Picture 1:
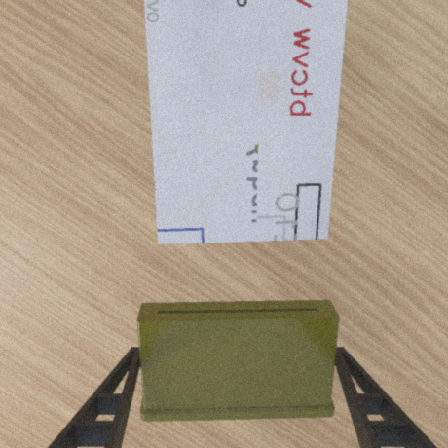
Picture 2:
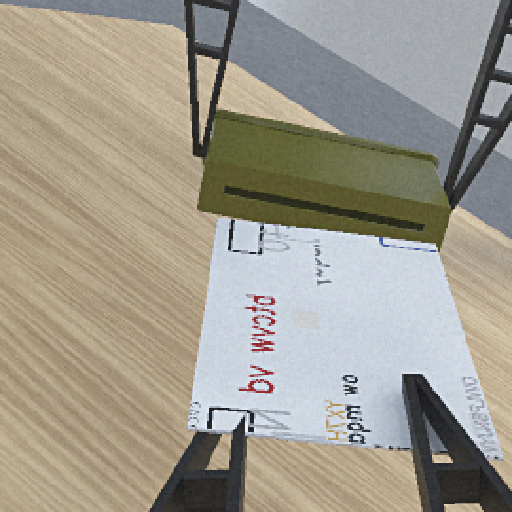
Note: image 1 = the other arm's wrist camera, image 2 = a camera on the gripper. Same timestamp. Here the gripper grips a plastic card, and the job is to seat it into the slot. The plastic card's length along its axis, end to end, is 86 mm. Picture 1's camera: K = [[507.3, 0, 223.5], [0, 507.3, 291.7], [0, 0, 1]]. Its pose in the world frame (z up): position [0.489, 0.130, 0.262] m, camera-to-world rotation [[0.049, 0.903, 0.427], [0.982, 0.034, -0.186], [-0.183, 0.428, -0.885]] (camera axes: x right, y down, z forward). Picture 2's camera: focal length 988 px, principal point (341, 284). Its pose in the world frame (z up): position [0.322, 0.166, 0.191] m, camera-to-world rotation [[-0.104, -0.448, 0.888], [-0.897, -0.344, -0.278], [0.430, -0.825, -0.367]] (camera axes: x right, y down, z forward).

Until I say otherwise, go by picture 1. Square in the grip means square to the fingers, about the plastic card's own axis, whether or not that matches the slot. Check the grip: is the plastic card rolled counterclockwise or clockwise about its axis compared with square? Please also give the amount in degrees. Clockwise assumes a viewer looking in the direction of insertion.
Clockwise, 9°
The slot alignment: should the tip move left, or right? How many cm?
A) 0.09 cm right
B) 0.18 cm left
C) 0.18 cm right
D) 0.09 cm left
B
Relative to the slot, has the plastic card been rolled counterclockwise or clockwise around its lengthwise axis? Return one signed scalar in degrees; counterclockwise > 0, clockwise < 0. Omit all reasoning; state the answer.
+4
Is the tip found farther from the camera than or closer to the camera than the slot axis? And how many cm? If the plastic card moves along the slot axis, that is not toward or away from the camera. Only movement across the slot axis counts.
Closer, 0.50 cm
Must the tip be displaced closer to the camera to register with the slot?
No
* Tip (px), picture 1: (244, 241)
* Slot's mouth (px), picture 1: (237, 310)
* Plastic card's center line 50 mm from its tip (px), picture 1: (246, 68)
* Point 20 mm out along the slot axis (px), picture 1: (238, 255)
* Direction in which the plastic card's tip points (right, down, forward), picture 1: [0.00, 0.92, 0.40]
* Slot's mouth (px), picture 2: (325, 209)
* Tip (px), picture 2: (328, 232)
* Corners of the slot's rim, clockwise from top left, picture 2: (225, 185), (424, 224), (422, 232), (223, 193)
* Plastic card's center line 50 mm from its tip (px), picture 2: (337, 336)
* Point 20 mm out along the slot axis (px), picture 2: (328, 240)
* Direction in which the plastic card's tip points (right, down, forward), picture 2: [-0.05, -0.46, 0.88]
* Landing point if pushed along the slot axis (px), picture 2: (324, 191)
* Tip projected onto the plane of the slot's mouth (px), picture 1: (242, 316)
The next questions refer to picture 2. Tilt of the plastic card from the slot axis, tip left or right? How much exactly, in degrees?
0°
